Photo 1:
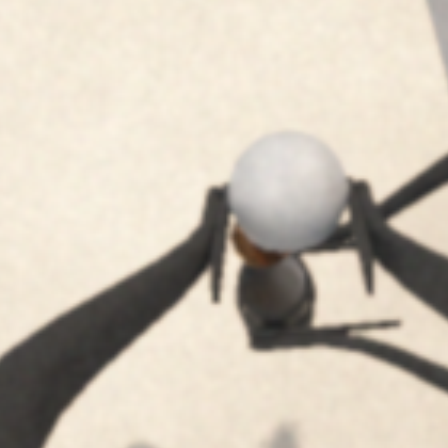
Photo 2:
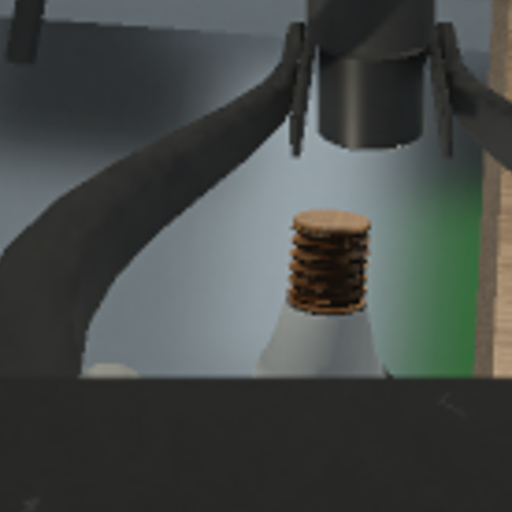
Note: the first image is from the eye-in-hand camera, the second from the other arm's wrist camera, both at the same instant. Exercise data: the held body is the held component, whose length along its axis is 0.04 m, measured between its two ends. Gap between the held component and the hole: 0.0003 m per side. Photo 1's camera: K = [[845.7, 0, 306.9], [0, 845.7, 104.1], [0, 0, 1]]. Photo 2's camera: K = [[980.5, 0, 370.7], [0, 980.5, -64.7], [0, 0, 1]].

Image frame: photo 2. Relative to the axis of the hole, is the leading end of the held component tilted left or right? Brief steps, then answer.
Leading end at (332, 218)
20 mm back along its center line: (323, 337)
If it were straight, that would be at (332, 324)
The difference has a component of 9.1 px left
At about 5.81 px/mm, that's 9.1 / 5.81 = 1.6 mm
Its rear end leans asin(1.6 / 20) = 5° that way, so its leading end points right
Answer: Right
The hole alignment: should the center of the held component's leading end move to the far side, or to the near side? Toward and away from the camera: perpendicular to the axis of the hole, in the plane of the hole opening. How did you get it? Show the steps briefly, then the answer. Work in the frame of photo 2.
Leading end at (332, 218), hole at (370, 130)
Gap along the axis ≈ 17.0 mm
Pushed straight in, it lands at (332, 125)
Its miss has a component of 5.1 px to the far side
Scale that way ≈ 2.32 px/mm
Offset = 5.1 / 2.32 = 2.2 mm
Answer: Near side
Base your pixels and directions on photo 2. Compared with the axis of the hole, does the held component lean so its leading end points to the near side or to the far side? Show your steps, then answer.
Leading end at (332, 218)
20 mm back along its center line: (323, 337)
If it were straight, that would be at (332, 324)
The difference has a component of 15.7 px to the near side
At about 3.43 px/mm, that's 15.7 / 3.43 = 4.6 mm
Its rear end leans asin(4.6 / 20) = 13° that way, so its leading end points to the far side
Answer: Far side
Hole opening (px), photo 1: (273, 281)
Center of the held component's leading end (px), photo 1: (260, 238)
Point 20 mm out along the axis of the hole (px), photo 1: (271, 263)
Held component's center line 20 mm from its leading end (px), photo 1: (279, 206)
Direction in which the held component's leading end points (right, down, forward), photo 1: [-0.23, 0.46, 0.86]
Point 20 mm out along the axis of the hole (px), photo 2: (370, 241)
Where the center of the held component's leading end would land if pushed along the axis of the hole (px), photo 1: (263, 255)
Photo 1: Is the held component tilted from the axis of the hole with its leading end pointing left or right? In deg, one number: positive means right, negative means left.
-13
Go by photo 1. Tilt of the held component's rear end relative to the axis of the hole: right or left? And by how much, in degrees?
13° right
